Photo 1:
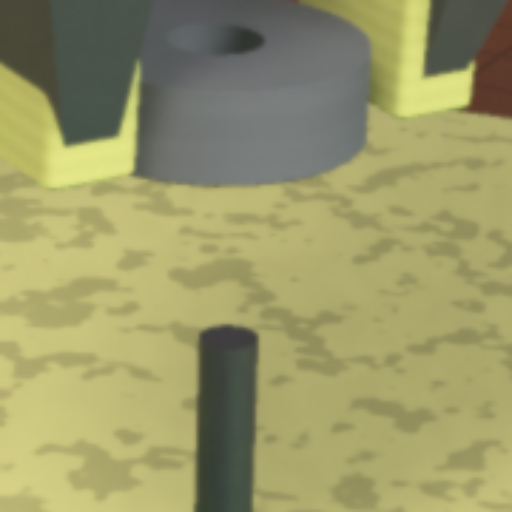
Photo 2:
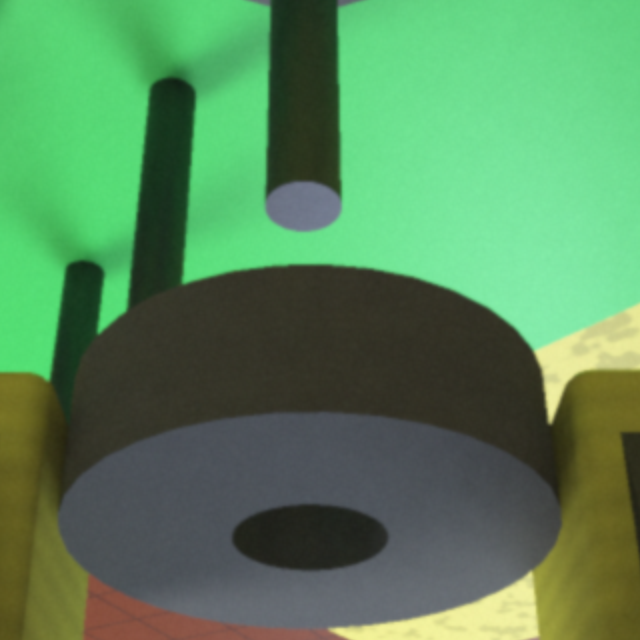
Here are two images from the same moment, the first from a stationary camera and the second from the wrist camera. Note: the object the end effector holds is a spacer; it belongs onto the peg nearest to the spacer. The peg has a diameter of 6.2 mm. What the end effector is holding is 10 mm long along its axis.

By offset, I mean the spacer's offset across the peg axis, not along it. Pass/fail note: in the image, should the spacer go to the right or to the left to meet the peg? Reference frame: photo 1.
To the right
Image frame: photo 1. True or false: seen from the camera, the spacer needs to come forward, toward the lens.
True
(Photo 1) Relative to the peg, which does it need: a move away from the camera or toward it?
toward
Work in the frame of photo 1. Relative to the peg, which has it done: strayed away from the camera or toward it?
away
